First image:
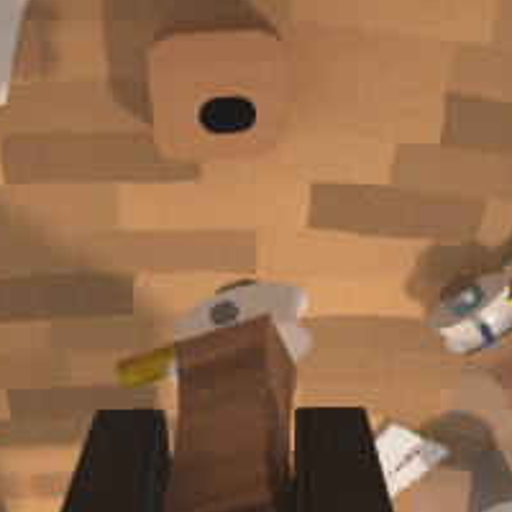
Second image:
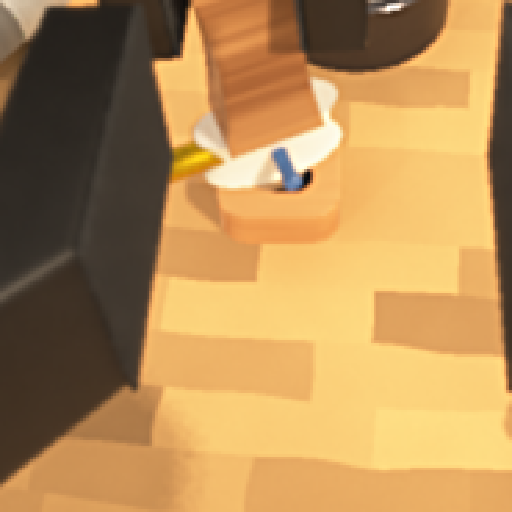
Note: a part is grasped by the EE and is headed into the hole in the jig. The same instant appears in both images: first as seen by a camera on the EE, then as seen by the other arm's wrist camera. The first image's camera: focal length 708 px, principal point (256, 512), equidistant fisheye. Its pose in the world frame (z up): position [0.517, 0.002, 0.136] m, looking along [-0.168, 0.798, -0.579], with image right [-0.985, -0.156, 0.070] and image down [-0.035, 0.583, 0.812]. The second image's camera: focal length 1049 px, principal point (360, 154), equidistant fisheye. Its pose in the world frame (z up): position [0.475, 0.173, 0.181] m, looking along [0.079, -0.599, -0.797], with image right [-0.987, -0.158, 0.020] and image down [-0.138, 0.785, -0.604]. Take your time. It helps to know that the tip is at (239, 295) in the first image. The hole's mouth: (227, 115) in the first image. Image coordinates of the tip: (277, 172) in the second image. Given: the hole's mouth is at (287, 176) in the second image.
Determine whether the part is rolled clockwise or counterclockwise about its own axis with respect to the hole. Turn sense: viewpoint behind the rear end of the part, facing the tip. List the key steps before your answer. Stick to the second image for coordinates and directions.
Across its tip, its midline runs from (252, 181) to (301, 164)
Matched to the hole, that would run from (251, 174) to (303, 171)
So it's rolled about 21° counterclockwise
Answer: counterclockwise
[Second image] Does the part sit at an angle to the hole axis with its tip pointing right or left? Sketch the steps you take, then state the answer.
Tip at (277, 172)
30 mm back along its center line: (253, 50)
If it were straight, that would be at (268, 50)
The difference has a component of 15.8 px left
At about 6.92 px/mm, that's 15.8 / 6.92 = 2.3 mm
Its rear end leans asin(2.3 / 30) = 4° that way, so its tip points right
Answer: right
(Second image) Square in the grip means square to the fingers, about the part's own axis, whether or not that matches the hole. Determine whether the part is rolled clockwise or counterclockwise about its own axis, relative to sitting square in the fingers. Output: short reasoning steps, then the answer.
Across its tip, its midline runs from (252, 181) to (301, 164)
Square in the fingers, that would run from (251, 174) to (303, 171)
So it's rolled about 21° counterclockwise
Answer: counterclockwise
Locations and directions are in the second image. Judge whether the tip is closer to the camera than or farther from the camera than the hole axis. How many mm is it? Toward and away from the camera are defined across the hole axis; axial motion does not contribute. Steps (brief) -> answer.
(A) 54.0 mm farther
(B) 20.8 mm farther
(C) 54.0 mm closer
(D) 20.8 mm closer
The second image: tip at (277, 172), hole at (287, 176)
The first image: tip at (239, 295), hole at (227, 115)
Let g be the gap along the axis, d the offset away from the second image's camera, and s the offset to the right in the second image
s ≈ -1.7 mm
In the second image it looks 0.7 mm out along the axis: 0.59 g + 0.81 d + 0.01 s = 0.7
In the first image it looks 30.5 mm out along the axis: 0.38 g - 0.92 d - 0.03 s = 30.5
Solving: g = 29.8 mm, d = -20.8 mm
Answer: D
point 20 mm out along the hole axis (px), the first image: (232, 160)
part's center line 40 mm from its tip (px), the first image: (232, 483)
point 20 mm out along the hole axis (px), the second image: (283, 113)
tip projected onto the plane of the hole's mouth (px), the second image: (284, 265)
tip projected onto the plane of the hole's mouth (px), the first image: (231, 208)
